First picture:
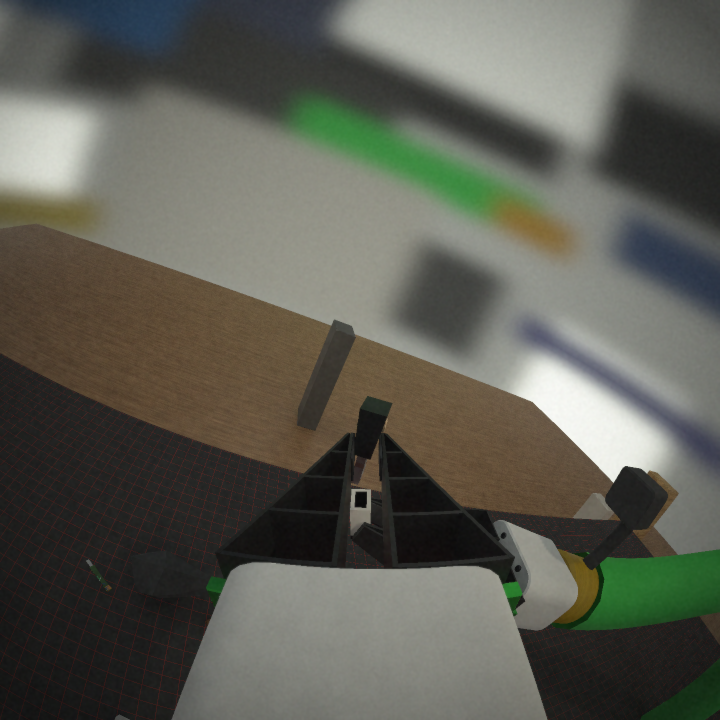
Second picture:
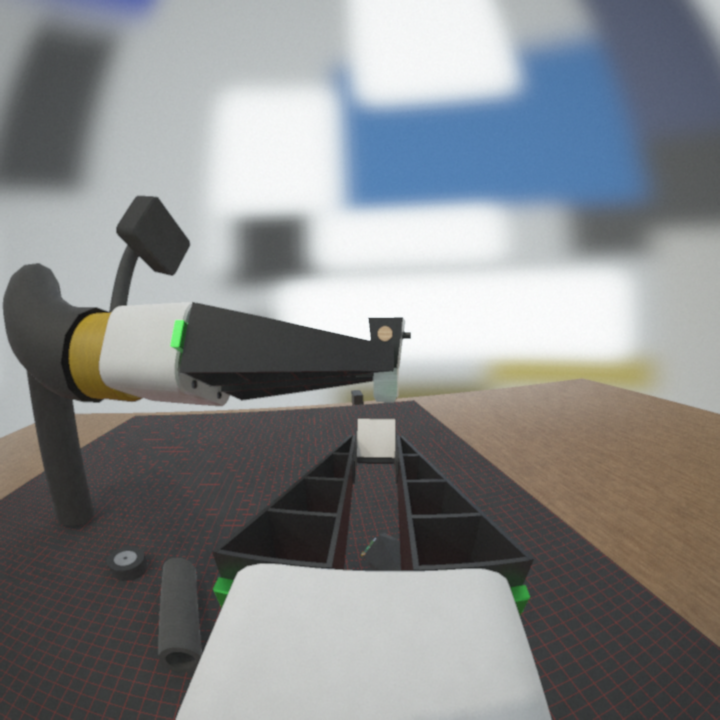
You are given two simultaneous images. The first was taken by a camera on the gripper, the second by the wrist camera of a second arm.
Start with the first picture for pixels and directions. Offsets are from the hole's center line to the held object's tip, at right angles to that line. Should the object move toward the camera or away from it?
toward

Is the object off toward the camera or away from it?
away

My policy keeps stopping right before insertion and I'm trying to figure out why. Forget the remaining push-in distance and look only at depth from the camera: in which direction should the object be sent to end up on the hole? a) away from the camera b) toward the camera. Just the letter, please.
b

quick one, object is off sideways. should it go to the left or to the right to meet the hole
to the right

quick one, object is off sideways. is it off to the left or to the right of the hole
to the left

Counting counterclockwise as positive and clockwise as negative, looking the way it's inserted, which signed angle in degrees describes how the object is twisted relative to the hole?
-11°

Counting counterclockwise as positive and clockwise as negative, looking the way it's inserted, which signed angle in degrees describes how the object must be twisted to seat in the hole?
11°

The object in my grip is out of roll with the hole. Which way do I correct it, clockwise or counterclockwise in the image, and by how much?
Counterclockwise, by 11°.

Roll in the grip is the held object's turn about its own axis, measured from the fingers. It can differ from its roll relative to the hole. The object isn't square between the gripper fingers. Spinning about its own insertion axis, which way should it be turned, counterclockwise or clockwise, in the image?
counterclockwise

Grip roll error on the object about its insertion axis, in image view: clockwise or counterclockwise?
clockwise

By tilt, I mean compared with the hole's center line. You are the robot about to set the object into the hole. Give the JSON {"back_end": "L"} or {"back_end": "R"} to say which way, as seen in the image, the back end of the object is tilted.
{"back_end": "R"}
